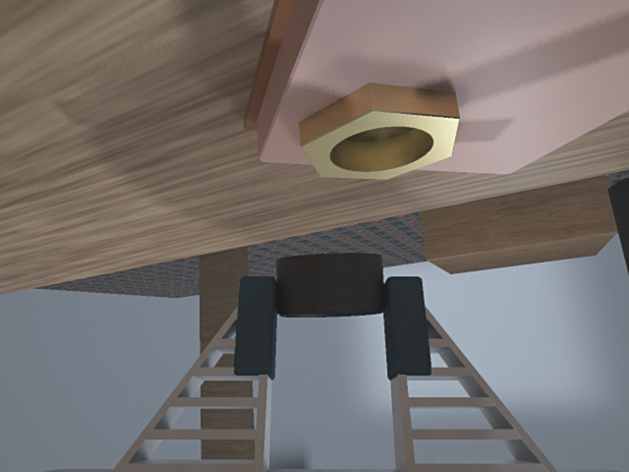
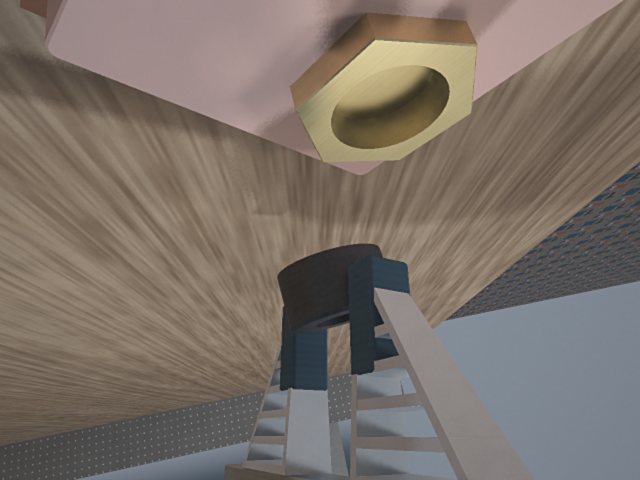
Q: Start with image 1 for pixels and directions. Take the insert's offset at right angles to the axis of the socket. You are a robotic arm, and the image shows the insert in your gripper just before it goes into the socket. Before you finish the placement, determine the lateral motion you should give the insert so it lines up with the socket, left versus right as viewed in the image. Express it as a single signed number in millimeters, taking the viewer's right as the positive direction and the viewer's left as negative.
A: +18 mm

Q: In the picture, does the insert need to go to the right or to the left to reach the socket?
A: It needs to go to the right.

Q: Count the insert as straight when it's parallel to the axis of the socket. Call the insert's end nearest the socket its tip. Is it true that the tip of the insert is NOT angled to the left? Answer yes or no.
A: yes

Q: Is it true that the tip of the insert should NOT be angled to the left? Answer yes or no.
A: no

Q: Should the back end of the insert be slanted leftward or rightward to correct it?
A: It should be slanted rightward.

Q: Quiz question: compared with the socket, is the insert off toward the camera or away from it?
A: Toward it

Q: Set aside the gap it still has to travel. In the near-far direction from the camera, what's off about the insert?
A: It's too near the camera.

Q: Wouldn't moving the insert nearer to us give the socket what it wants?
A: No

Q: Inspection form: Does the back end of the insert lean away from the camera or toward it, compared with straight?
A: The back end leans 6° away from the camera.
